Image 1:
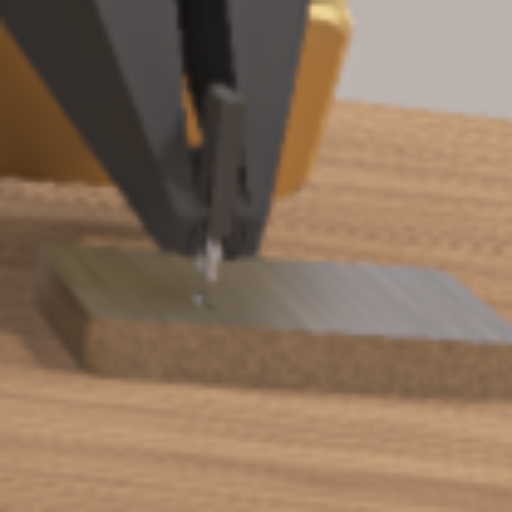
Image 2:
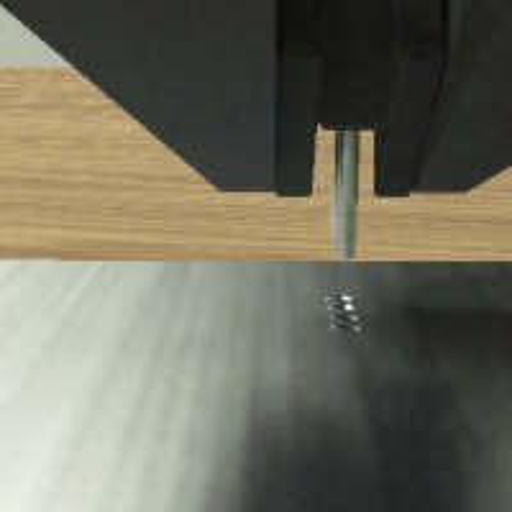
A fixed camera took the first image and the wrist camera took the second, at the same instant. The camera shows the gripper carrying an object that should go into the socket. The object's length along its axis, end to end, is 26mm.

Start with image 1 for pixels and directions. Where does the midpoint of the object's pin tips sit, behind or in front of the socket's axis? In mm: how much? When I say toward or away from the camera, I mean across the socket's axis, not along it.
0 mm
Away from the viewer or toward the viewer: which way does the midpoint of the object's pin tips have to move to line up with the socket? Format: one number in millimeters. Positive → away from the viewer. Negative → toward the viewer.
0
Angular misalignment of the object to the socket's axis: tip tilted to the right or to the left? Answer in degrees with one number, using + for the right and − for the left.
0
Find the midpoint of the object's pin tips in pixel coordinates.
(206, 274)
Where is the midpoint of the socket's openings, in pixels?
(203, 299)
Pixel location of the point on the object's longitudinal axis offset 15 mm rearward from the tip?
(218, 171)
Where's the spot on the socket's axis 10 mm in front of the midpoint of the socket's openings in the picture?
(211, 231)
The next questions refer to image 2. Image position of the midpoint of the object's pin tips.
(342, 245)
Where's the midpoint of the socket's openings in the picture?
(341, 312)
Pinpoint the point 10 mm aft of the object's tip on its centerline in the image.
(348, 45)
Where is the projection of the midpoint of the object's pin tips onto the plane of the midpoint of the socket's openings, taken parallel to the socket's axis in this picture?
(340, 312)
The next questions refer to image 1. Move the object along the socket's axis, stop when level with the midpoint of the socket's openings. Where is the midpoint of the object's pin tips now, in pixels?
(203, 299)
